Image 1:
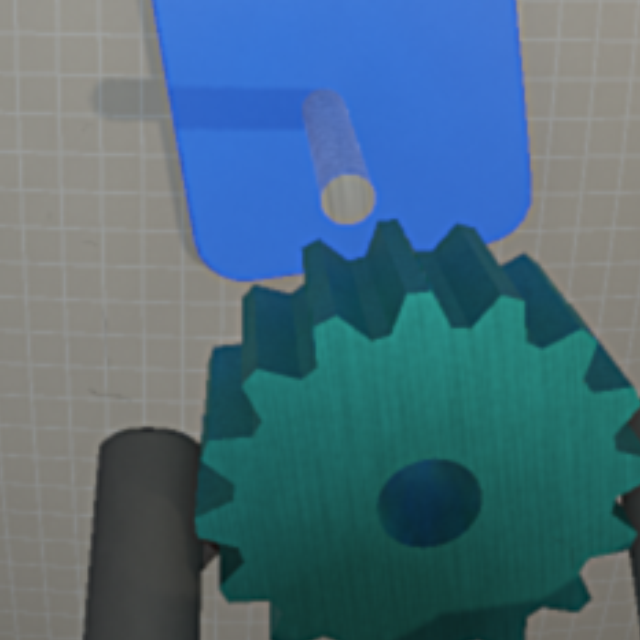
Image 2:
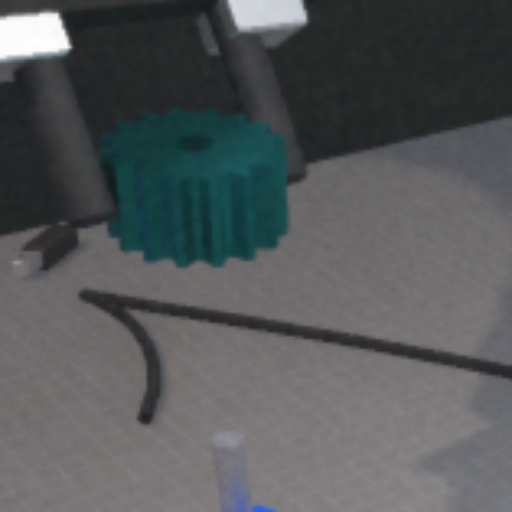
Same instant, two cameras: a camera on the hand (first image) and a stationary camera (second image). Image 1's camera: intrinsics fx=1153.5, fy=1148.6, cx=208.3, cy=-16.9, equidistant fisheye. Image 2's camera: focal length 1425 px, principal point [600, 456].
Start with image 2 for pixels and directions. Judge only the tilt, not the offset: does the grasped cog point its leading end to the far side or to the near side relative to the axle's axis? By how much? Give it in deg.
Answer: Far side, 5°
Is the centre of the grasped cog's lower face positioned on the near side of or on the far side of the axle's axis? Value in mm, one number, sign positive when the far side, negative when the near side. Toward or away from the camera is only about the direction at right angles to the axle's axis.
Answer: 0.2
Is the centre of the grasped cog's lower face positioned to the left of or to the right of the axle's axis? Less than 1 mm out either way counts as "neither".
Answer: neither
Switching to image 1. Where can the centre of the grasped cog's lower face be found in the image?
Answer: [399, 403]
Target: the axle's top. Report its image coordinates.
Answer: [348, 199]
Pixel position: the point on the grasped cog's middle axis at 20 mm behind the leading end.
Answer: [425, 488]
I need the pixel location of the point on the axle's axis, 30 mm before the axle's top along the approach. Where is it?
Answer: [369, 277]
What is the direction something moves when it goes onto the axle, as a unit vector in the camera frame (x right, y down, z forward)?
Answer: [0.01, -0.19, 0.98]
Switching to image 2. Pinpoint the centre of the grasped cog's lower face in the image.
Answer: [199, 226]
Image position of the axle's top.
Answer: [227, 439]
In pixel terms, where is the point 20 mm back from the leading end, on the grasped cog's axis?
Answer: [194, 154]
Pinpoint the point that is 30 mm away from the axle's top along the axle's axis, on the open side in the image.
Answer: [214, 343]
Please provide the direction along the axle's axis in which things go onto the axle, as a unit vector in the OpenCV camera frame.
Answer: [-0.02, 0.85, 0.52]
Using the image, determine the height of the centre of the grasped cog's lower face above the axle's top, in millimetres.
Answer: 63.8 mm
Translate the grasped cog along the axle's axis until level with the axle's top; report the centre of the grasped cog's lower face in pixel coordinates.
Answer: [228, 438]
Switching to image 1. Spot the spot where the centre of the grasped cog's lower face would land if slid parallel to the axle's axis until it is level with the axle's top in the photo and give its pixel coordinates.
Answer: [346, 199]
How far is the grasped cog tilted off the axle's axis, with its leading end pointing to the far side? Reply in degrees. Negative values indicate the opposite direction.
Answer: 6
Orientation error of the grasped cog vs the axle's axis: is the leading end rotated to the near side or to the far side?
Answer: Far side
